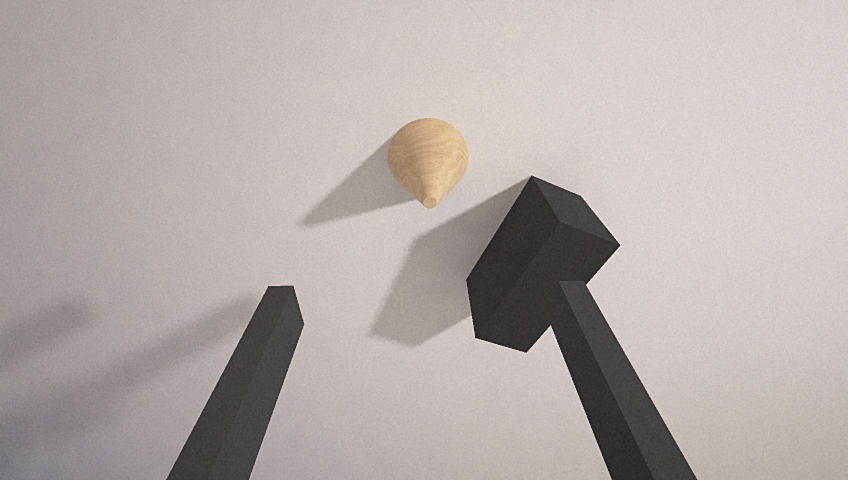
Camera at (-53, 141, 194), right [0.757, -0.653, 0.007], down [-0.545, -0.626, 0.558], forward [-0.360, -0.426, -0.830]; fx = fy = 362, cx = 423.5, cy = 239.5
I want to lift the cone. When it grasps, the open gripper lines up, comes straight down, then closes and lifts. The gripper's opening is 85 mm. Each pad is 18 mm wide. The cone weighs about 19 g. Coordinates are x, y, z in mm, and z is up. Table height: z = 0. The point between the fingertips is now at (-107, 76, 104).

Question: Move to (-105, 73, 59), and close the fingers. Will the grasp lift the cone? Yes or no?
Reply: No
